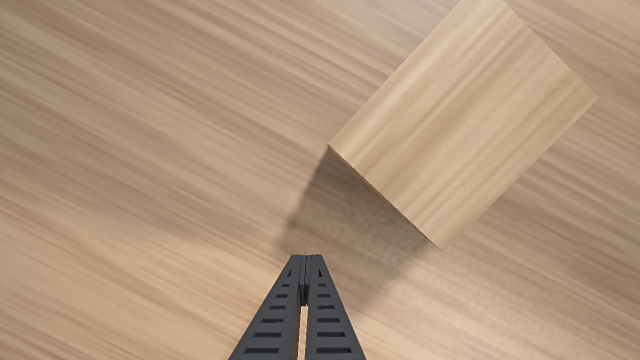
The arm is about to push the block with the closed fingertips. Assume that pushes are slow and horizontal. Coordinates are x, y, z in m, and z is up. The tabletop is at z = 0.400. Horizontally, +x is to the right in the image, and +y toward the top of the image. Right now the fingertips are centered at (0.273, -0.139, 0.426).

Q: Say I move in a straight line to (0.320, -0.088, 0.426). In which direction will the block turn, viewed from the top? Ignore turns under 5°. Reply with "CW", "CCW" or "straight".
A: straight
